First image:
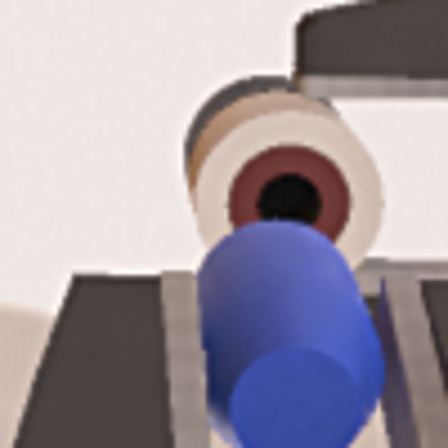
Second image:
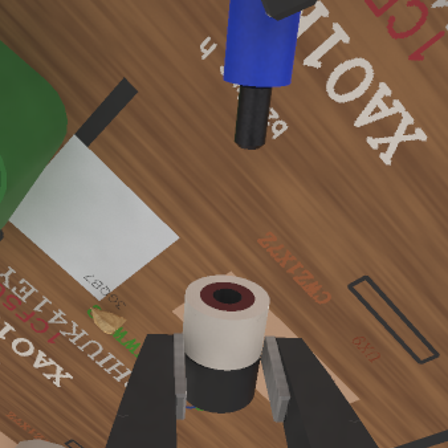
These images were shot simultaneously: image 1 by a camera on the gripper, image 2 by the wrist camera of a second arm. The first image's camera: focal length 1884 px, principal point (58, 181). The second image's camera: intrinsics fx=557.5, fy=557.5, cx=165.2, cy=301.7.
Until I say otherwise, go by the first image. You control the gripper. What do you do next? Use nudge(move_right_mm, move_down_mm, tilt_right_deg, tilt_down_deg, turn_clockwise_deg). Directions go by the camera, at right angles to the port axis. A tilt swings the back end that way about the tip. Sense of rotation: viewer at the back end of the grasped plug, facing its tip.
nudge(4.5, 1.6, 2, 0, 0)
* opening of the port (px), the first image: (289, 204)
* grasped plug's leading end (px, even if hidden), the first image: (266, 262)
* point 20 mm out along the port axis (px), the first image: (314, 256)
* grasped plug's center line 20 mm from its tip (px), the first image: (281, 337)
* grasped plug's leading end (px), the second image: (249, 146)
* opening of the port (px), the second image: (227, 296)
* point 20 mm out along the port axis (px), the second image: (238, 201)
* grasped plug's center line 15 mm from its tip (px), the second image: (259, 55)
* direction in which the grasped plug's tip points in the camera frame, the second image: [-0.04, 0.86, 0.51]
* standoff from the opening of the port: 28.6 mm
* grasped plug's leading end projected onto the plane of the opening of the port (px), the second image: (232, 284)
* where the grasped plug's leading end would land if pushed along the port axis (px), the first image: (238, 186)
